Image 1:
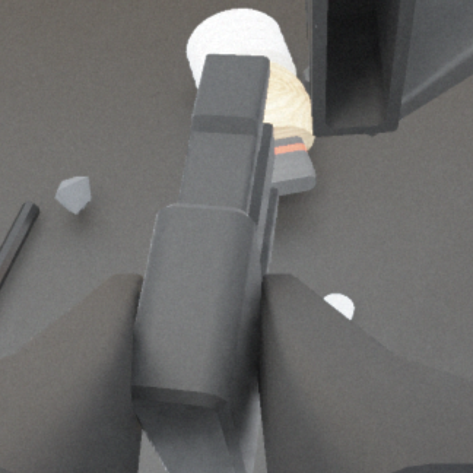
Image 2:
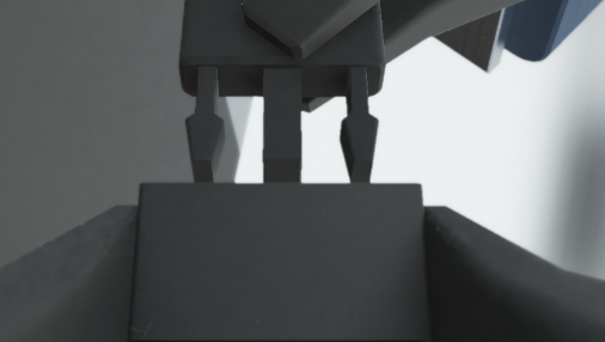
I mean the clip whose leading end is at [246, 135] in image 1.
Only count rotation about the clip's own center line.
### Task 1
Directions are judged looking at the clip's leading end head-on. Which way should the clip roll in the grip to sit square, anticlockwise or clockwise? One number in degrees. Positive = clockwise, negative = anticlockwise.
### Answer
-6
